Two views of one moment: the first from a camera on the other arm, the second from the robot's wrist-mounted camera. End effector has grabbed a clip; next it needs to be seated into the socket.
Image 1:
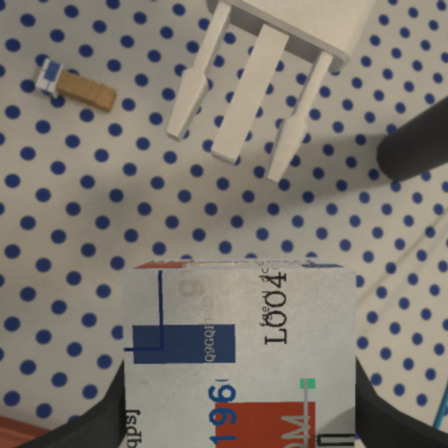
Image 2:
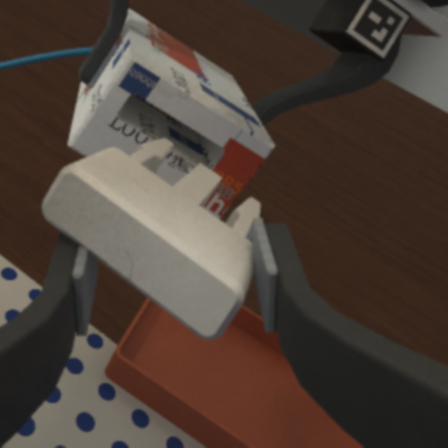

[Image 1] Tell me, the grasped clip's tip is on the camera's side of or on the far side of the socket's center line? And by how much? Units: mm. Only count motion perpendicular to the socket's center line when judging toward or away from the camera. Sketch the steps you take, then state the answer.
Image 1: tip at [222, 159], socket at [249, 263]
Image 2: tip at [203, 183], socket at [171, 133]
Let g be the gap along the axis, d the offset away from image 1's camera, and s the offset to the right in image 1
s ≈ -5.6 mm
In image 1 it looks 22.9 mm out along the axis: 1.0 g + 0.09 d = 22.9
In image 2 it looks 4.6 mm across the axis (right is positive): -0.71 d - 0.7 s = 4.6
Solving: g = 23.0 mm, d = -1.0 mm
Answer: camera's side, 1.0 mm
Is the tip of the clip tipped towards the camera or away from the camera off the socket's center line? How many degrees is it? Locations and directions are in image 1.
away, 1°
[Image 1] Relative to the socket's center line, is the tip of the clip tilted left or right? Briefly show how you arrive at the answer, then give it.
Tip at [222, 159]
30 mm back along its center line: [278, 27]
If it were straight, that would be at [219, 16]
The difference has a component of 58.3 px right
At about 4.71 px/mm, that's 58.3 / 4.71 = 12.4 mm
Its tail end leans asin(12.4 / 30) = 24° that way, so its tip points left
Answer: left
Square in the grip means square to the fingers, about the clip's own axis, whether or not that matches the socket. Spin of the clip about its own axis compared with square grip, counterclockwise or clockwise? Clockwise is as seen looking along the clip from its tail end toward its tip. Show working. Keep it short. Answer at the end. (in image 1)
Across its tip, its midline runs from [166, 134] to [276, 183]
Square in the fingers, that would run from [172, 132] to [263, 182]
So it's rolled about 33° clockwise
Answer: clockwise
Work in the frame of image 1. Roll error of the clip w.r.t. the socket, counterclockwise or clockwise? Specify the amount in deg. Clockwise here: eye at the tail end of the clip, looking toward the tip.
counterclockwise, 4°
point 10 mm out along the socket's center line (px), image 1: [248, 219]
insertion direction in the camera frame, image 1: [0.01, 1.00, 0.08]
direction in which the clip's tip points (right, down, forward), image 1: [-0.40, 0.91, 0.08]
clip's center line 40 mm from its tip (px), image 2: [151, 236]
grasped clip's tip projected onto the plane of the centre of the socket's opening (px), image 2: [191, 141]
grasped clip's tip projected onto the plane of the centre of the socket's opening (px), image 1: [224, 264]
